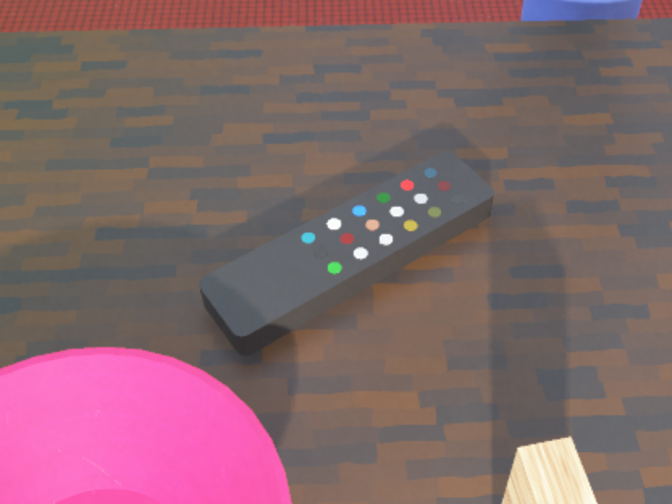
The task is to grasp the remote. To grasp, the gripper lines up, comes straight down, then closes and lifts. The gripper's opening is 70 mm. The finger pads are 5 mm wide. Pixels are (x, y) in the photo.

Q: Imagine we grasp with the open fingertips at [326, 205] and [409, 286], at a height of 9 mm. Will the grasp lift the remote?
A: Yes.
